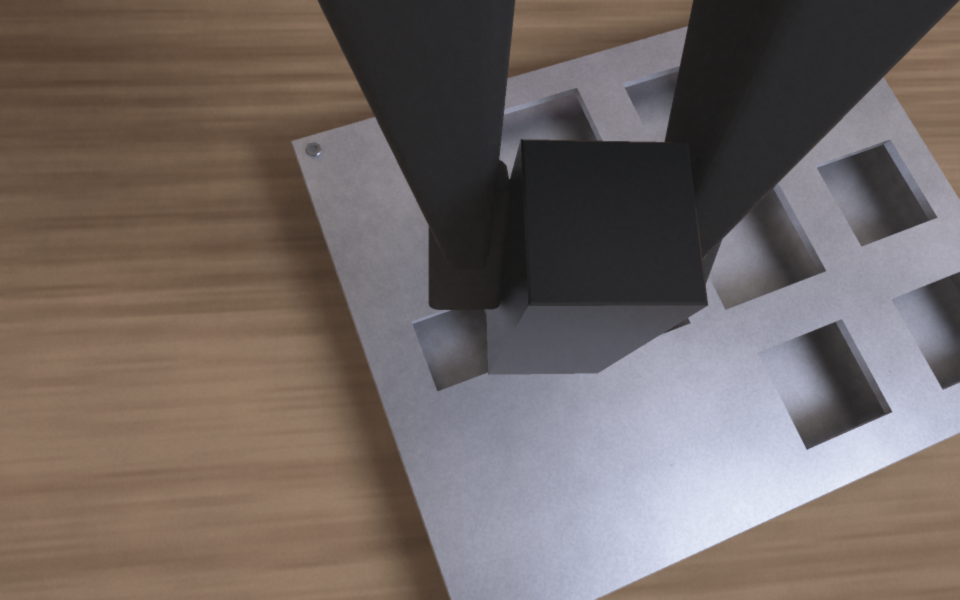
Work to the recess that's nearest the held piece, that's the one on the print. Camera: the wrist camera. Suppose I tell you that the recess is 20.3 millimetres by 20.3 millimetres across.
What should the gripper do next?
Roll the held piece 19.9 deg counterclockwise, as seen from its upper end. Shift the held piece 11 mm left and 9 mm up in the image. Then push it straight in.
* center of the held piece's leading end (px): (540, 320)
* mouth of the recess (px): (459, 343)
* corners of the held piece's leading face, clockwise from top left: (485, 269), (589, 269), (597, 373), (488, 375)
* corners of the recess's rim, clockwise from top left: (411, 321), (480, 296), (508, 364), (437, 391)
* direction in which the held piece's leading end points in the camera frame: [-0.08, 0.27, 0.96]
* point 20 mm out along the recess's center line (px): (463, 325)

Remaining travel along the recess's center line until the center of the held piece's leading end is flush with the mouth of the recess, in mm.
Hard to tell when looking along the axis: probably 49 to 67 mm. A look from the side would help.
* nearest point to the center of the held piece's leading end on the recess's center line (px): (476, 271)
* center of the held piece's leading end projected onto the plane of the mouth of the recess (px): (501, 376)
